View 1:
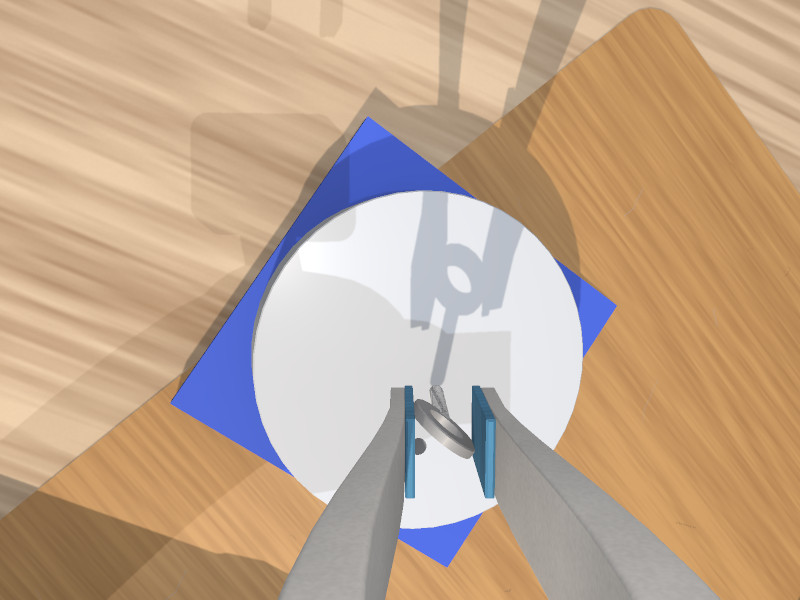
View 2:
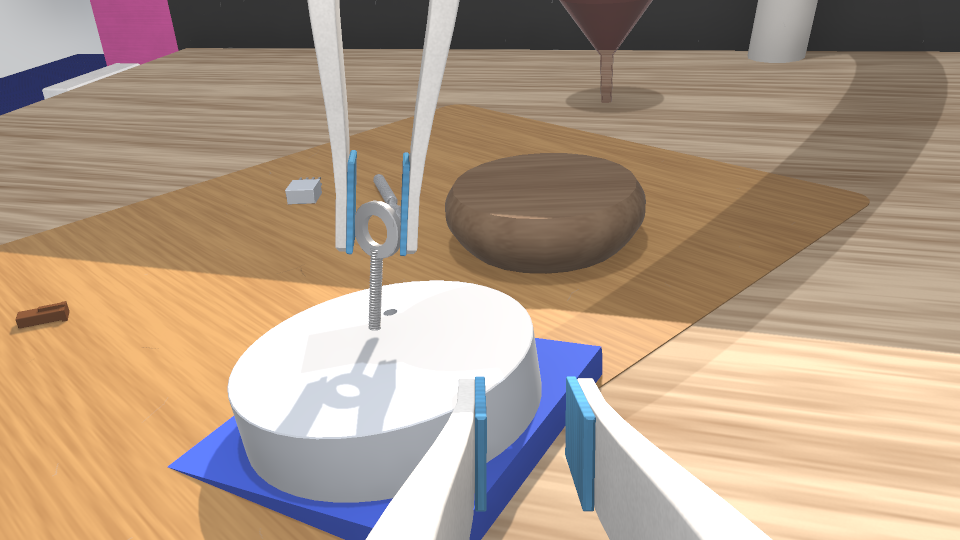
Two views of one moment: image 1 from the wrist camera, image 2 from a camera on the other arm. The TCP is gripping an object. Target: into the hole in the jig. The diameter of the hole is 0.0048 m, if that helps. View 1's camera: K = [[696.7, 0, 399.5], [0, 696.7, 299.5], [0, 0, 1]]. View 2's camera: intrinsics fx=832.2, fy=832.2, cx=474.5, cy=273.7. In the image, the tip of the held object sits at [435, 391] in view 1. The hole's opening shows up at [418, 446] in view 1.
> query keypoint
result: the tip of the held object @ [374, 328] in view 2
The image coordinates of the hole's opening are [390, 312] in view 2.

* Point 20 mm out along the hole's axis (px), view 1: [438, 469]
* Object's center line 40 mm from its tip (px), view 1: [445, 438]
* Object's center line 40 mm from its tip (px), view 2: [378, 205]
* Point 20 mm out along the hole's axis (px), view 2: [378, 257]
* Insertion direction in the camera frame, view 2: [0.16, 0.90, 0.40]
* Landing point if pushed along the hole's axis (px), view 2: [376, 336]
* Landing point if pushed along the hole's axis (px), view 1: [433, 389]

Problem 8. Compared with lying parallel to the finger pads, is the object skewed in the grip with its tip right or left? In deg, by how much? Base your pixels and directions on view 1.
0°

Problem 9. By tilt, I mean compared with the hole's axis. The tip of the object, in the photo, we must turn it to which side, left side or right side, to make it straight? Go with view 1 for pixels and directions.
left

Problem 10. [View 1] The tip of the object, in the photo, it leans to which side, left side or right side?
right

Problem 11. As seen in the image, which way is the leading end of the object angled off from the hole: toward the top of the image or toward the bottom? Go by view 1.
top

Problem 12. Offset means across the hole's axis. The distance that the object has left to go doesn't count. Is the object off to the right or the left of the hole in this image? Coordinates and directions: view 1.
The right

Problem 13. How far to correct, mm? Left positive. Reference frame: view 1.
4.2 mm

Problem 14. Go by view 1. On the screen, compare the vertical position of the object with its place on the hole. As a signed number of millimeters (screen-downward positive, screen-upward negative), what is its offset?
-15.7 mm

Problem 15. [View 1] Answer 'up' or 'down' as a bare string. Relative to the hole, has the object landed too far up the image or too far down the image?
up

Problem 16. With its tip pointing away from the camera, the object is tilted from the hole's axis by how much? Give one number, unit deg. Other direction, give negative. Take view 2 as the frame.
-1

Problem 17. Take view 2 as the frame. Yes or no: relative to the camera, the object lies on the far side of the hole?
No

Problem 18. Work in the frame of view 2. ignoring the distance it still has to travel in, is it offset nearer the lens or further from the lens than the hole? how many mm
nearer the lens, 15.1 mm
